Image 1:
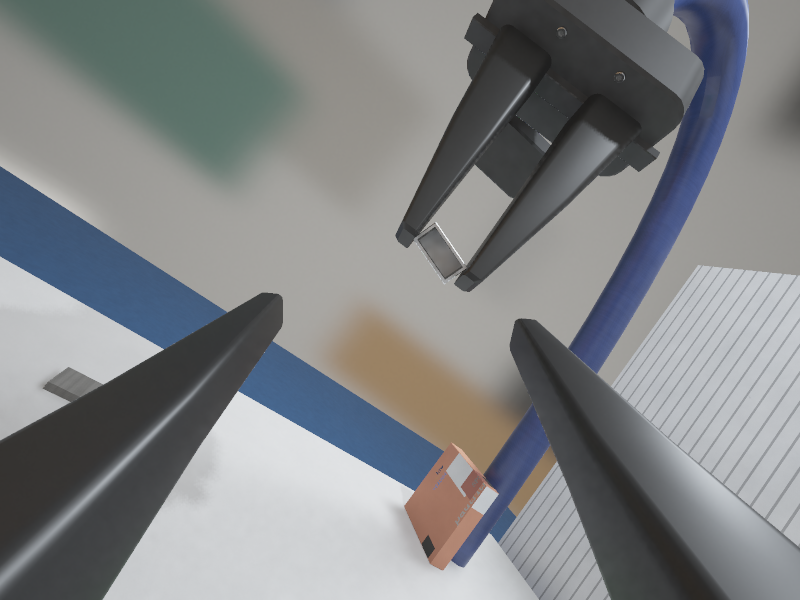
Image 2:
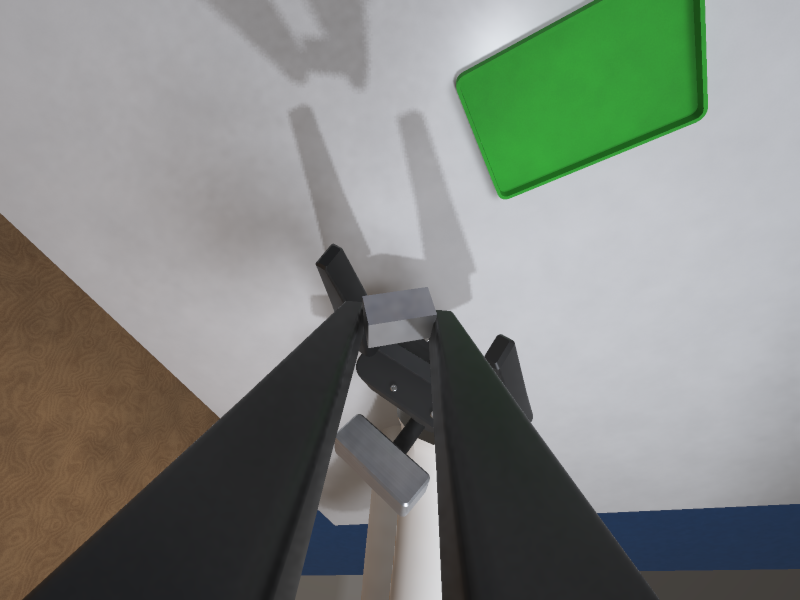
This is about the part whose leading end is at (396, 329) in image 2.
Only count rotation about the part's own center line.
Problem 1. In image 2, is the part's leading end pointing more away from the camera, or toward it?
Away
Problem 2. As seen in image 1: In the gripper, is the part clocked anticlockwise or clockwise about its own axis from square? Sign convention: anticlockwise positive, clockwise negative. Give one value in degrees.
-18
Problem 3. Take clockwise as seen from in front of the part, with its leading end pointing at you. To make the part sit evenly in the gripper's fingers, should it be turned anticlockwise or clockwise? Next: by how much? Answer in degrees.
18° anticlockwise
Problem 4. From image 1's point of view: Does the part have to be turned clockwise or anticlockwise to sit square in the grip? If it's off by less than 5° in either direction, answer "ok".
Anticlockwise
